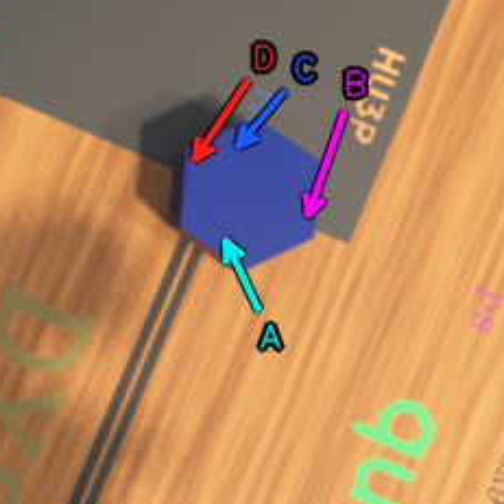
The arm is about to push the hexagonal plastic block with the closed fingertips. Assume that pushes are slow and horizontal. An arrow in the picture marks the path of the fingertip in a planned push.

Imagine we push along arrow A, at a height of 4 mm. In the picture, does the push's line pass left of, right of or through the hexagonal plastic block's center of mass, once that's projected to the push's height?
Left of it

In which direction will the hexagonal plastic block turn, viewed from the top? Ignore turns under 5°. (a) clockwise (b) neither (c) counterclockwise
a
